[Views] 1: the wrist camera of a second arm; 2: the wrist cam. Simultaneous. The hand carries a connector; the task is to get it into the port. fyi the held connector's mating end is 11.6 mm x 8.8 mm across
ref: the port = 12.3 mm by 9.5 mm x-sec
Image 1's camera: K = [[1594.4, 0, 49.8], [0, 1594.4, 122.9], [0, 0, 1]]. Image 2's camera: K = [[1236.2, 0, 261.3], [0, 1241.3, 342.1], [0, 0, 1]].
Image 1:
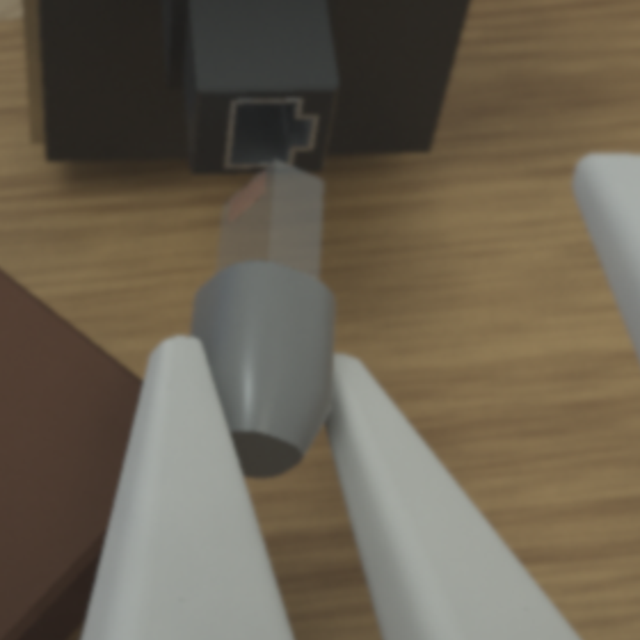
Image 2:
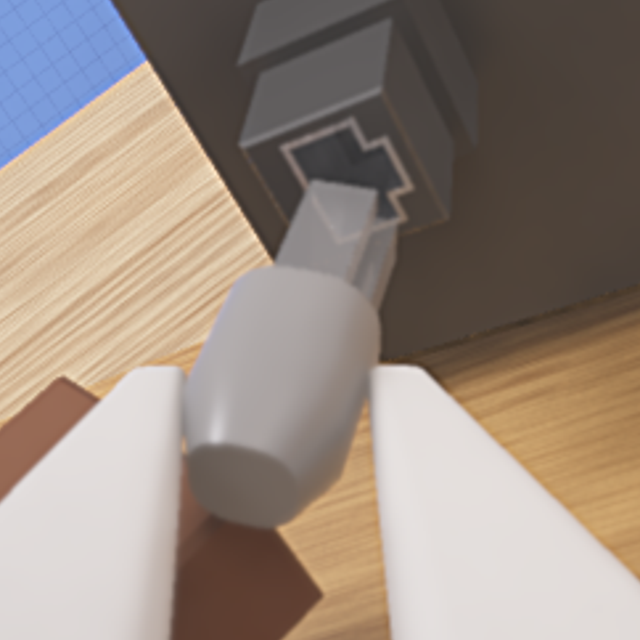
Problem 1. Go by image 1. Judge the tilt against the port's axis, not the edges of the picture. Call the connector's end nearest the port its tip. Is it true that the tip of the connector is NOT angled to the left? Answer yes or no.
yes
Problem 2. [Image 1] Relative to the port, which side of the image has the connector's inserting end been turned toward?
Right
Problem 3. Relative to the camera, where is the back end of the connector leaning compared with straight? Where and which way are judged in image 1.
Toward the camera
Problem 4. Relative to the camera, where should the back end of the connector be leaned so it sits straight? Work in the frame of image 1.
Away from the camera
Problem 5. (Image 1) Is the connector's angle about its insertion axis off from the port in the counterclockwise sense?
No.
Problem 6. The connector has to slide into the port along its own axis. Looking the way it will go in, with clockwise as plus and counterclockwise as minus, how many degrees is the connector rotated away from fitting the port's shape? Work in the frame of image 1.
+28.2°
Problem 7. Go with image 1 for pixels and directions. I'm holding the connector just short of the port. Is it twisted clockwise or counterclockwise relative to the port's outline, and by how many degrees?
Clockwise, 28.2 degrees.
